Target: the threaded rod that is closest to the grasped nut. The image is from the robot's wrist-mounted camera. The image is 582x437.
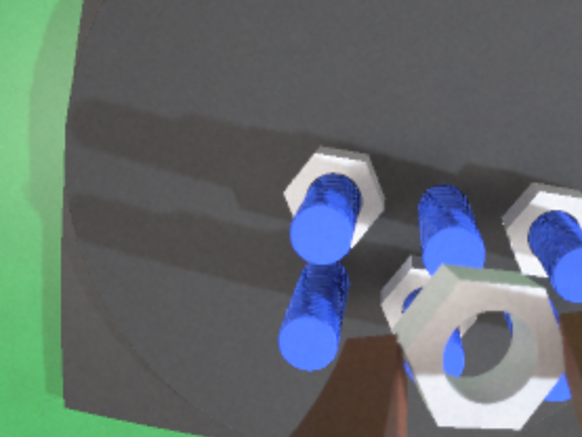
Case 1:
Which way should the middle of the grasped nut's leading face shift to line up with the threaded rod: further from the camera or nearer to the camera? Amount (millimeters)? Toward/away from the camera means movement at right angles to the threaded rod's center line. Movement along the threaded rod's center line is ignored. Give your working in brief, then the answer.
Leading end at (470, 335), threaded rod at (453, 256)
Gap along the axis ≈ 36.9 mm
Pushed straight on, it lands at (452, 255)
Its miss has a component of 0.8 px nearer to the camera
Scale that way ≈ 5.17 px/mm
Offset = 0.8 / 5.17 = 0.2 mm
=> 0.2 mm further
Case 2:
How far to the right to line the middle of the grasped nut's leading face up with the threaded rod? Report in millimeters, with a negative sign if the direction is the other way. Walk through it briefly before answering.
Leading end at (470, 335), threaded rod at (453, 256)
Gap along the axis ≈ 36.9 mm
Pushed straight on, it lands at (452, 255)
Its miss has a component of 1.2 px to the left
Scale that way ≈ 5.41 px/mm
Offset = 1.2 / 5.41 = 0.2 mm
=> 0.2
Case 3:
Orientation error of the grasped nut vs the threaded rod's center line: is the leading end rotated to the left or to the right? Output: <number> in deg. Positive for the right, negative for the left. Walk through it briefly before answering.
Leading end at (470, 335)
10 mm back along its center line: (490, 357)
If it were straight, that would be at (477, 366)
The difference has a component of 15.3 px to the right
At about 7.91 px/mm, that's 15.3 / 7.91 = 1.9 mm
Its tail end leans asin(1.9 / 10) = 11° that way, so its leading end points to the left
=> -11
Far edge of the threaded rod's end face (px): (460, 284)
